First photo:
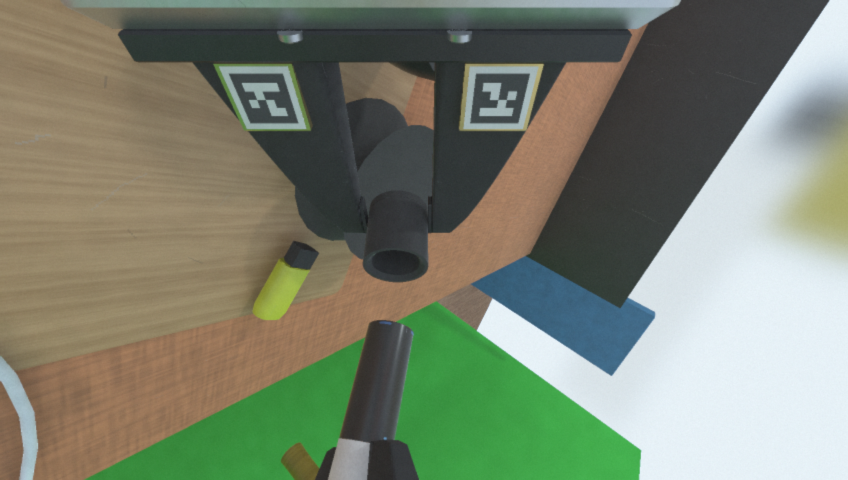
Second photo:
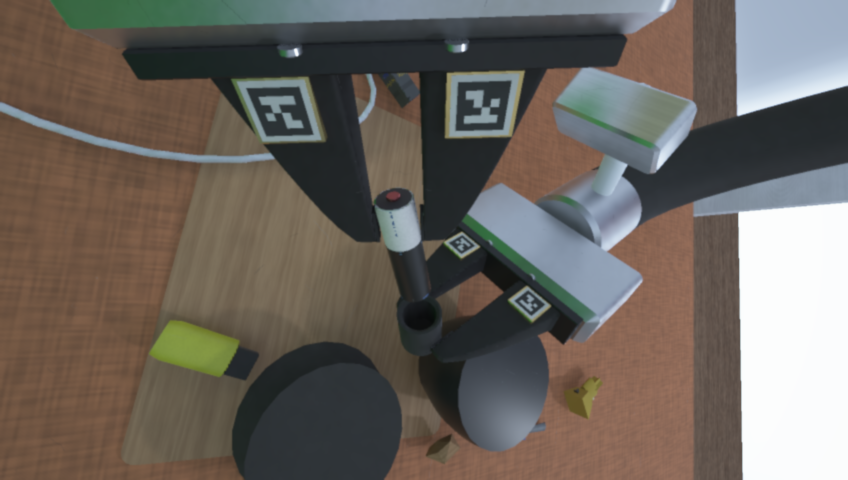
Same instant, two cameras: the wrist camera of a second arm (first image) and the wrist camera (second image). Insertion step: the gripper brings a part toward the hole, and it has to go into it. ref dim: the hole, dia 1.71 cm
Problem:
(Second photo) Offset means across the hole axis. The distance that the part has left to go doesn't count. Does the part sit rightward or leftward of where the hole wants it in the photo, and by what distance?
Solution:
Leftward, 1 mm

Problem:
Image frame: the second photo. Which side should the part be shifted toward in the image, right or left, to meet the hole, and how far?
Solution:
Right, 1 mm

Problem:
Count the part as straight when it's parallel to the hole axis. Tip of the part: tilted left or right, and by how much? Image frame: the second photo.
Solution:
Right by 6°

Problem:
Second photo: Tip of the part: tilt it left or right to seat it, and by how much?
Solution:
Left by 6°

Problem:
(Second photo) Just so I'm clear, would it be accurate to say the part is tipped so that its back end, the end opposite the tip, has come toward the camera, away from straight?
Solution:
No

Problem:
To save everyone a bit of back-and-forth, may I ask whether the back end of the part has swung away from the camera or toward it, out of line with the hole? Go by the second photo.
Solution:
Away

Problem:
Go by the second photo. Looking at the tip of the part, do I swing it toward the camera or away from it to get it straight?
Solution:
Away
